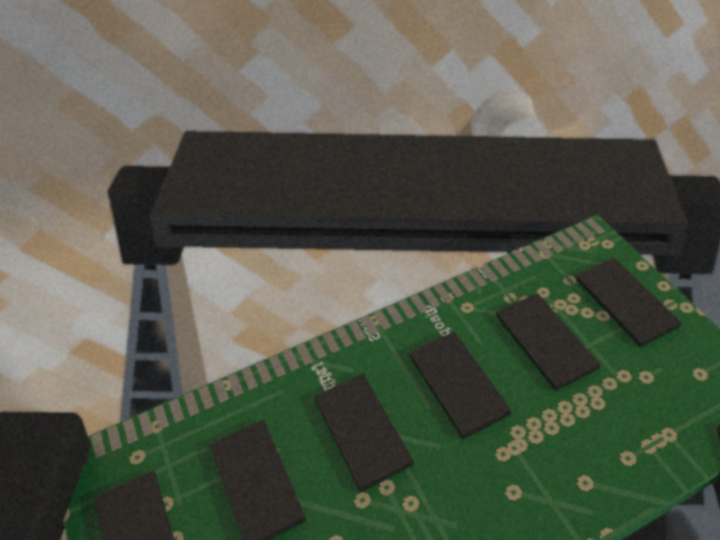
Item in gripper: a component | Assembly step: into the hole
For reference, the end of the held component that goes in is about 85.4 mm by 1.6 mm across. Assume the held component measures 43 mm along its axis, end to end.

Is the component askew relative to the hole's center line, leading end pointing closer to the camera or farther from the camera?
Farther
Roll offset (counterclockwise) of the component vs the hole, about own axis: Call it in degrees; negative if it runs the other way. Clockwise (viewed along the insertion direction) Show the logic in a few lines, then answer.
Across its leading end, its midline runs from (69, 447) to (586, 221)
Matched to the hole, that would run from (64, 433) to (584, 235)
So it's rolled about 4° counterclockwise
Answer: 4
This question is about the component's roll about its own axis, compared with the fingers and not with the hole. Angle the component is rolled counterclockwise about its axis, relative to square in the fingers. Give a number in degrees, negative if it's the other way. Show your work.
Across its leading end, its midline runs from (69, 447) to (586, 221)
Square in the fingers, that would run from (63, 431) to (584, 236)
So it's rolled about 5° counterclockwise
Answer: 5
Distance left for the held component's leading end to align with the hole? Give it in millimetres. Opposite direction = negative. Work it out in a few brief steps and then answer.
Leading end at (359, 320), hole at (419, 235)
Gap along the axis ≈ 23.0 mm
Pushed straight in, it lands at (368, 214)
Its miss has a component of 51.3 px left
Scale that way ≈ 5.88 px/mm
Offset = 51.3 / 5.88 = 8.7 mm
Answer: -8.7
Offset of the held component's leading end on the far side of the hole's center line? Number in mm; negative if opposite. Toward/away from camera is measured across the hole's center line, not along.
-4.3
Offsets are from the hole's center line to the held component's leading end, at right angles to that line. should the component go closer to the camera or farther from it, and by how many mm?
farther from the camera, 4.3 mm
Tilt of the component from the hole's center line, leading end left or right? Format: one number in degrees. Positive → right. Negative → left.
-28
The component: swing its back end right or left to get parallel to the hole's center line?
Left
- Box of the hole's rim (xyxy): [178, 227, 659, 243]
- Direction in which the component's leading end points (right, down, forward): [-0.47, -0.46, 0.76]
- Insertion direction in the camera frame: [0.01, -0.54, 0.84]
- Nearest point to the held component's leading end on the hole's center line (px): (417, 343)
